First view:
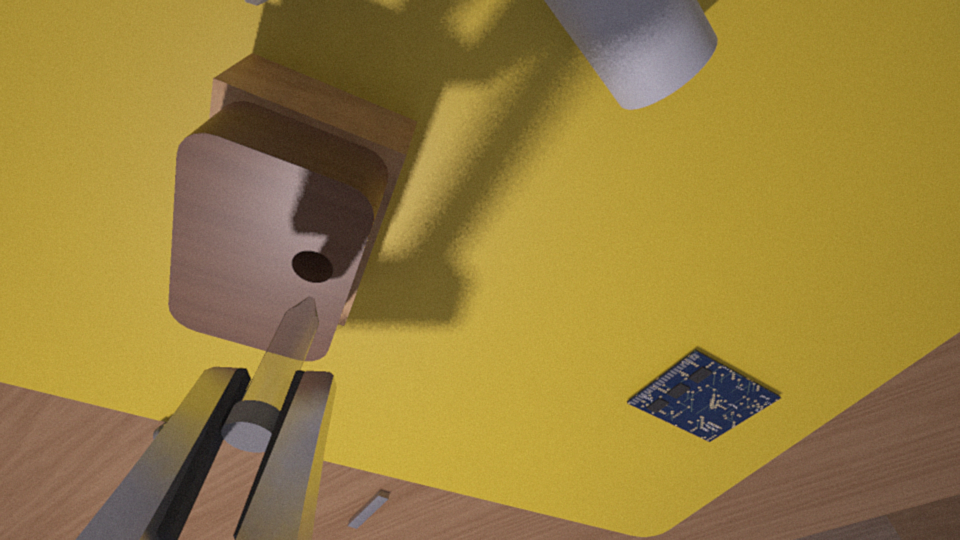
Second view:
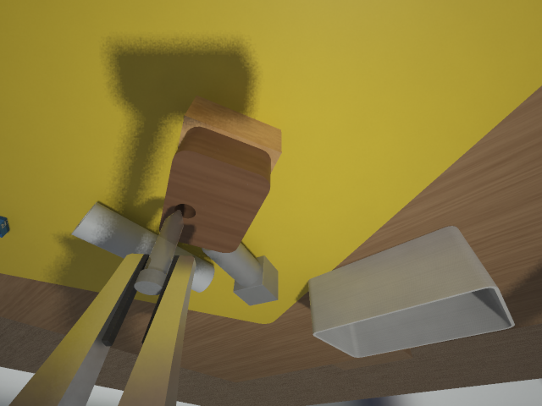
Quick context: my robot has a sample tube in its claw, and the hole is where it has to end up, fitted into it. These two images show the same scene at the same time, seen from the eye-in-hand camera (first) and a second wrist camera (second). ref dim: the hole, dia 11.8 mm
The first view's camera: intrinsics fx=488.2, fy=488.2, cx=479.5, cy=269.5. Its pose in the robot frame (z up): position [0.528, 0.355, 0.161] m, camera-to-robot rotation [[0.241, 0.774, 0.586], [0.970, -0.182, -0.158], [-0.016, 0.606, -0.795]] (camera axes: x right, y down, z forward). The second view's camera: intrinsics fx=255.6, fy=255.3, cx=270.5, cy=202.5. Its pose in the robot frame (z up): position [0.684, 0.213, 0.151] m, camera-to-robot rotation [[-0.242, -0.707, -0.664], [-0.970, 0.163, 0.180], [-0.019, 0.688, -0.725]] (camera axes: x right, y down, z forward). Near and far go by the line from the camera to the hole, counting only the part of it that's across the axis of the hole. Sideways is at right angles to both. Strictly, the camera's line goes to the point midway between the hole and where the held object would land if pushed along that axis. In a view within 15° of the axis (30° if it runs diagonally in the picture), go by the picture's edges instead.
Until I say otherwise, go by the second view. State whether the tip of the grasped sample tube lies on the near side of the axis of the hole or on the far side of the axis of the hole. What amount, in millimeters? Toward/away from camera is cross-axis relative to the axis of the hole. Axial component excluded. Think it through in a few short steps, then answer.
The second view: tip at (179, 211), hole at (185, 211)
The first view: tip at (310, 299), hole at (312, 267)
Let g be the gap along the axis, d the offset away from the second view's camera, and s the offset to the right in the second view
s ≈ -3.0 mm
In the second view it looks 1.0 mm out along the axis: 0.75 g + 0.66 d + 0.01 s = 1.0
In the first view it looks 8.6 mm out along the axis: 0.66 g - 0.75 d + 0.05 s = 8.6
Solving: g = 6.6 mm, d = -5.9 mm
So: 5.9 mm to the near side
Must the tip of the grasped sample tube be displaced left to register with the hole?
no
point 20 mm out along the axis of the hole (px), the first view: (289, 314)
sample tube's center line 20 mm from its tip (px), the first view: (287, 352)
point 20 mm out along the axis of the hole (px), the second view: (174, 239)
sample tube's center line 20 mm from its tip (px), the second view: (167, 241)
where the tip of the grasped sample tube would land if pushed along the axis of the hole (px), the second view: (182, 202)
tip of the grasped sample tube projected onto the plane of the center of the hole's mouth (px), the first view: (317, 285)
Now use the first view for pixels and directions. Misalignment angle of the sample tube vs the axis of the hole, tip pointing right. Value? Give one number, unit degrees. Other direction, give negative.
0
